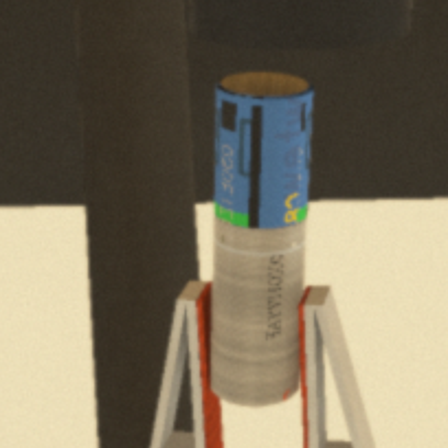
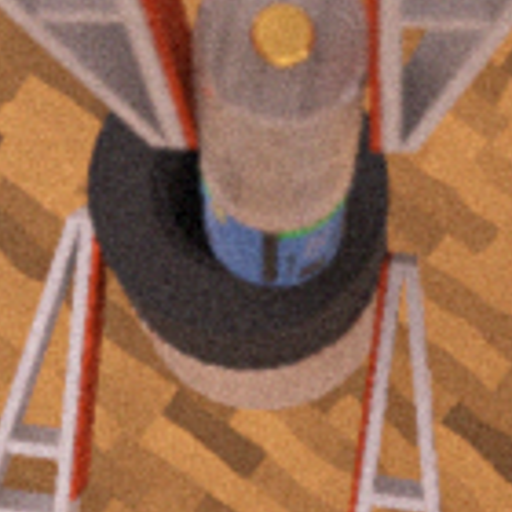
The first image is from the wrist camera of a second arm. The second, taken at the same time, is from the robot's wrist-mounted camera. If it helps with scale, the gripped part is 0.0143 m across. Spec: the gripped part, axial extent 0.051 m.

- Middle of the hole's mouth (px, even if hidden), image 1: (301, 28)
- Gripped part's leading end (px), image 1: (265, 83)
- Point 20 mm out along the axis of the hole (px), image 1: (303, 156)
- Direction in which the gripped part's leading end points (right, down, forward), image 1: [0.06, -0.95, -0.30]
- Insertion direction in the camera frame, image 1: [0.00, -0.96, -0.26]
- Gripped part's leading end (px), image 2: (274, 220)
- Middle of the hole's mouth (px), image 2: (238, 186)
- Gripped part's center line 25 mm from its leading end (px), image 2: (278, 142)
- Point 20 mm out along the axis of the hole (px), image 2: (223, 129)
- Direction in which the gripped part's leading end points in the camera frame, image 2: [-0.08, 0.16, 0.98]
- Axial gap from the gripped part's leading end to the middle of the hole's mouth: 7.3 mm
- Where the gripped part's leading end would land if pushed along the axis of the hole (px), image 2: (278, 238)
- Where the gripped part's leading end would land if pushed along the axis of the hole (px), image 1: (263, 34)
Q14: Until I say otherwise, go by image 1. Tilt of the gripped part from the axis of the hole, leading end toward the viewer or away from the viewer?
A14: Toward
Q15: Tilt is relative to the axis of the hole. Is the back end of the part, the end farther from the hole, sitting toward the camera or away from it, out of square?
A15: Away from it
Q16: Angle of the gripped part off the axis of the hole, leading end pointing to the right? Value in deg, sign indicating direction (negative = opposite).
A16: +3
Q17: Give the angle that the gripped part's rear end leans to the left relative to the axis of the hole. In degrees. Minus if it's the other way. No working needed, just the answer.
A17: +3
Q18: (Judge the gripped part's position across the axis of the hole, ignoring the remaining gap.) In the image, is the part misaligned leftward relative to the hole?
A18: Yes
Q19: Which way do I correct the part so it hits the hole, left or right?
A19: right
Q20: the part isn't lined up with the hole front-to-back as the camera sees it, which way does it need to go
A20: back, away from the camera
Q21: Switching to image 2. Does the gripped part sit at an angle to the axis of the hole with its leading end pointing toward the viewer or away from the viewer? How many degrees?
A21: 1° toward
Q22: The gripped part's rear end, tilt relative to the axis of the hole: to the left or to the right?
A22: Right
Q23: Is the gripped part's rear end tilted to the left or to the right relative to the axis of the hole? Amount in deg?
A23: 4° right
